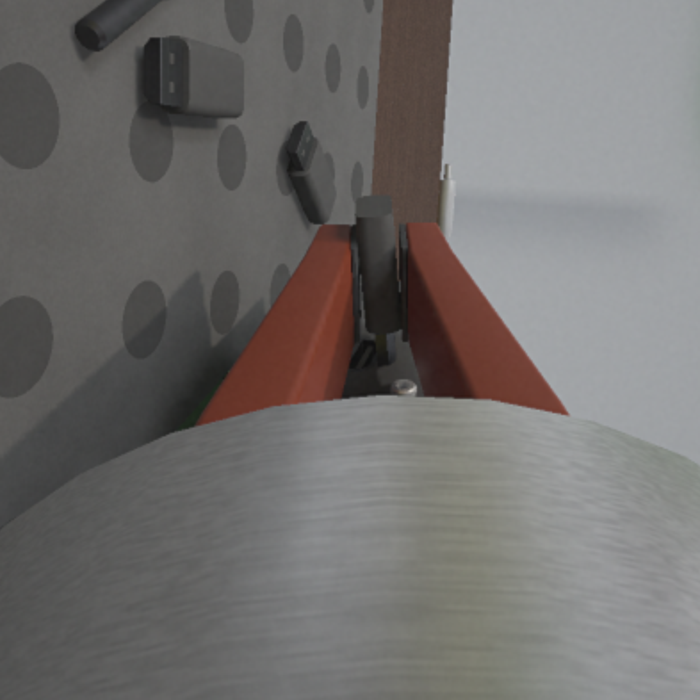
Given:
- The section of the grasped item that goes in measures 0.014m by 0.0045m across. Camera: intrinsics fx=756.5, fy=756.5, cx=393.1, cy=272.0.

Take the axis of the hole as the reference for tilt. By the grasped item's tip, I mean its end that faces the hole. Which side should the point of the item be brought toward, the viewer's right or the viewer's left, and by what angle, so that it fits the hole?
The viewer's left, 3.3°

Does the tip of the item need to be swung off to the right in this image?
No.

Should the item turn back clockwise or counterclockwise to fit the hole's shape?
clockwise

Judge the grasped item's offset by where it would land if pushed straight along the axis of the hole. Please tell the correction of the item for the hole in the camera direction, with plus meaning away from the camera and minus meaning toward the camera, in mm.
+1.5 mm

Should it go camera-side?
No.

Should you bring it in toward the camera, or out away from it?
Out away from it

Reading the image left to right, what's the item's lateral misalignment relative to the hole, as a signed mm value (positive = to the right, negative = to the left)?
+5.4 mm

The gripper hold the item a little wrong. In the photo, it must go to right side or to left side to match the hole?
Left side

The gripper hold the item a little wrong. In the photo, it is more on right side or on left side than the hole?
Right side
